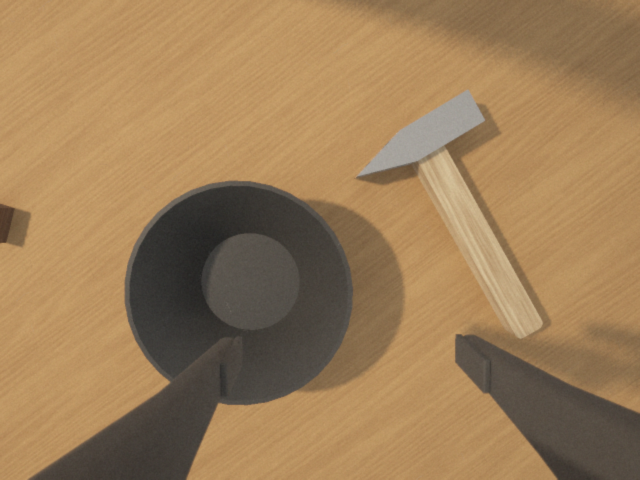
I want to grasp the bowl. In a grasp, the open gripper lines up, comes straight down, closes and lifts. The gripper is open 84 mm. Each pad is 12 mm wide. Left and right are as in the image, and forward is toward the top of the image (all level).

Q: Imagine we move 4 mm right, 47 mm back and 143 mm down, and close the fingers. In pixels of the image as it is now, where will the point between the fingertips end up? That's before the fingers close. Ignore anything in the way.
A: (338, 342)

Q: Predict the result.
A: It swings in the fingers, since they grip too far from its center of mass.

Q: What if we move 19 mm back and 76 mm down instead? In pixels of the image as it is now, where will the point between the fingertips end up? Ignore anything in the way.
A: (337, 333)

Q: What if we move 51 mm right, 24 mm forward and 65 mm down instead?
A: (429, 264)

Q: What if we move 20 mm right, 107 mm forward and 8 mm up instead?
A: (409, 62)

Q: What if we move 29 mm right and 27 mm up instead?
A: (445, 378)

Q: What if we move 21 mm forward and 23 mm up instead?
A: (355, 311)

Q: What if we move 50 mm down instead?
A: (340, 314)

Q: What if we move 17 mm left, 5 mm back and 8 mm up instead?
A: (306, 371)

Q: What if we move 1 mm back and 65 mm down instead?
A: (338, 309)
